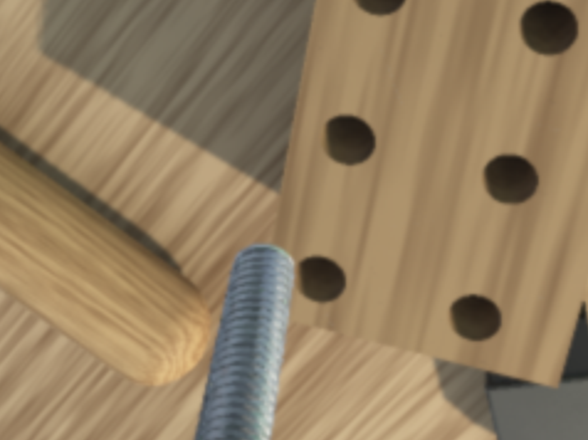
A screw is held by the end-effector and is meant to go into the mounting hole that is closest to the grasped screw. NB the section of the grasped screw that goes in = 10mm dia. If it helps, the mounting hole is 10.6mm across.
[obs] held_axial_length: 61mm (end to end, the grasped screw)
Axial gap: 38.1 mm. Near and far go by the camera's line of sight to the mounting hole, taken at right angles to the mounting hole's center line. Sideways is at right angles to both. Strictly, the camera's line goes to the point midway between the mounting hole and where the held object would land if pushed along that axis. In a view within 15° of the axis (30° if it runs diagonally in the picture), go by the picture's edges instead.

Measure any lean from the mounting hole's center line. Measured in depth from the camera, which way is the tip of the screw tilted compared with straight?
Toward the camera
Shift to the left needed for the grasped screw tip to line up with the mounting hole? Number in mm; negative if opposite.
-5.1
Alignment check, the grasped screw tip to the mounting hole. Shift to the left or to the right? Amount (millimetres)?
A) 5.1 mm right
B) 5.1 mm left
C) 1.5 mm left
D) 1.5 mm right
A
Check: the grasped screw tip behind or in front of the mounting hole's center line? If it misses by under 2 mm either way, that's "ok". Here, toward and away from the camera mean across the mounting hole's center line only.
Behind
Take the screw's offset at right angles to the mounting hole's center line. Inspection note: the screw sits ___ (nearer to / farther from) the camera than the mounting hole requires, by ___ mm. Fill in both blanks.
Farther from, 4.3 mm
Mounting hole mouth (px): (347,140)
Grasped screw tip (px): (264,266)
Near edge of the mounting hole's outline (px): (357,117)
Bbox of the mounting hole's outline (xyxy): [320, 114, 375, 165]
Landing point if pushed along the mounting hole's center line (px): (315,148)
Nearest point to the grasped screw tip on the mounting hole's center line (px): (302,257)
